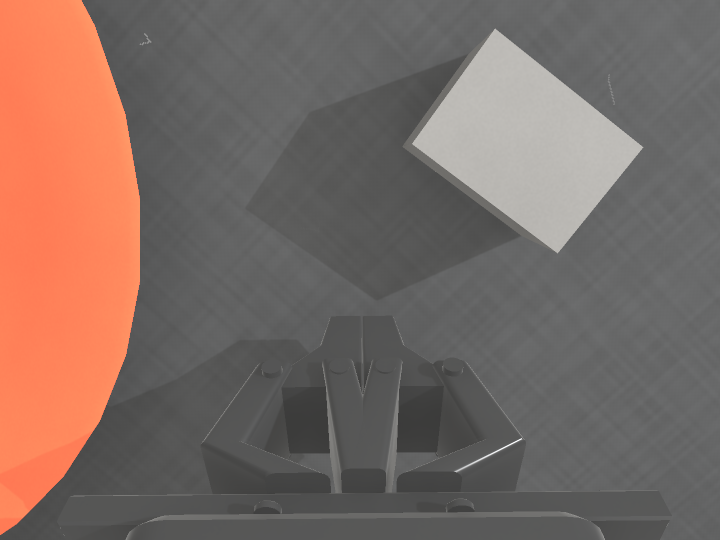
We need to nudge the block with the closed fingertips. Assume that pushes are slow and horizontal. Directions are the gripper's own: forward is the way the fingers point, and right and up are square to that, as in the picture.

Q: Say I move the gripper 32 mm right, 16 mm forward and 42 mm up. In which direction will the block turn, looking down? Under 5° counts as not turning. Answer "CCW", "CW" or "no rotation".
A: no rotation

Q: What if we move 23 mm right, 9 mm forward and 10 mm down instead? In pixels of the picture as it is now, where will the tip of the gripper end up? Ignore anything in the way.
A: (438, 352)
